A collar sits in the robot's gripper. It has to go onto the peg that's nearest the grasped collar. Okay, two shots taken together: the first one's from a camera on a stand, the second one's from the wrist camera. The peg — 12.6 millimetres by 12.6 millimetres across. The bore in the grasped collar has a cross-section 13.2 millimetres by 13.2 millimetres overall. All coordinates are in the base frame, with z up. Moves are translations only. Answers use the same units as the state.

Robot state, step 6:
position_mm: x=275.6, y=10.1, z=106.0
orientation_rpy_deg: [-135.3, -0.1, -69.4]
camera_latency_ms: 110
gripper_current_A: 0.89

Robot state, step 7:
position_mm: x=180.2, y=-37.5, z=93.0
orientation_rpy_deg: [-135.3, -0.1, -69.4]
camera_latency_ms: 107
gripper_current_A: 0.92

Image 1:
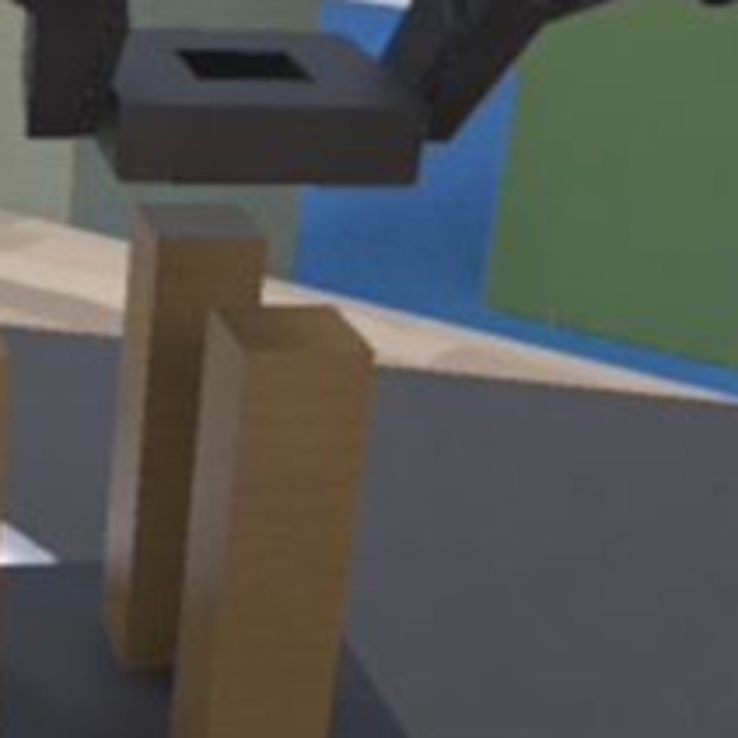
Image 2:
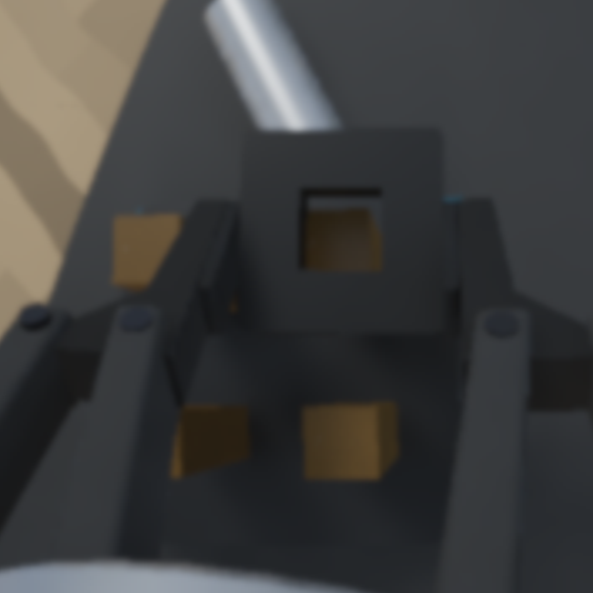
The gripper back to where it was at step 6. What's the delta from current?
x=95.4, y=47.6, z=13.0

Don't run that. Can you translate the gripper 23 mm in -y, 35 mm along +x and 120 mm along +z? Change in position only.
x=35.0, y=-23.0, z=120.0
